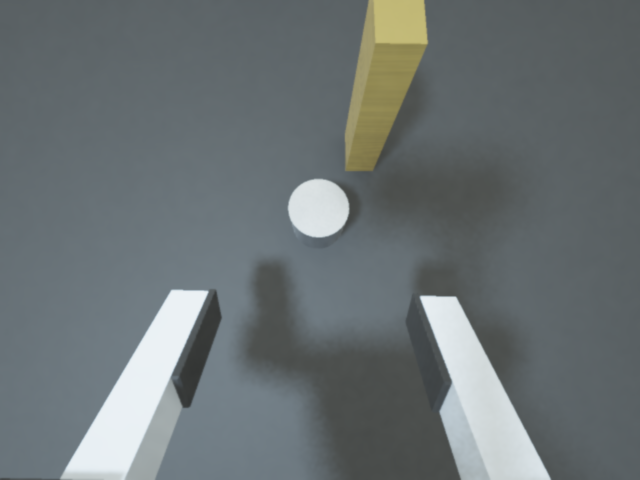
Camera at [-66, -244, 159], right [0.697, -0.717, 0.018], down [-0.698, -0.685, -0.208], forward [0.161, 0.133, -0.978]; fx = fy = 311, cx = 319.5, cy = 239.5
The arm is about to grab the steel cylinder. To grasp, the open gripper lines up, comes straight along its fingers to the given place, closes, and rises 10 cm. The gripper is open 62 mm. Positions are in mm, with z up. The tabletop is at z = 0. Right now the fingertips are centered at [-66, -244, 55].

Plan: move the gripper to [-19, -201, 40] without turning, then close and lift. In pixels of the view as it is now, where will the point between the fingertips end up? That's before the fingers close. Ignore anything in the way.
[318, 149]

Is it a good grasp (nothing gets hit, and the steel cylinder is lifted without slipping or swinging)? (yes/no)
no
